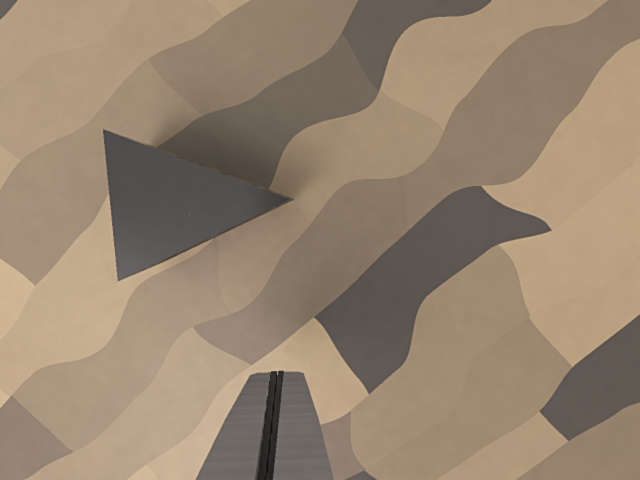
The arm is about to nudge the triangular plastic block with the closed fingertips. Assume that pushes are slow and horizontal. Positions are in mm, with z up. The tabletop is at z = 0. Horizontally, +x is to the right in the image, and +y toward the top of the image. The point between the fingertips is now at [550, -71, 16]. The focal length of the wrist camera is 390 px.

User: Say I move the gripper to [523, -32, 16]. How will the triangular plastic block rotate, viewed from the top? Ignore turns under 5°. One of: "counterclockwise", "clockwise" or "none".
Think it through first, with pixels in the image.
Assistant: The push goes from [278, 380] to [163, 224].
In the image, it goes mostly up.
The center of mass is at [188, 203]. Projected to the push's height, it's at [183, 203].
The push's line passes left of the center of mass.
Pushing up, left of the center of mass, turns it clockwise.
Answer: clockwise

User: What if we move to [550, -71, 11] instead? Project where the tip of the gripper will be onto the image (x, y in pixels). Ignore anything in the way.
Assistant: [279, 372]

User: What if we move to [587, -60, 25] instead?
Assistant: [435, 352]
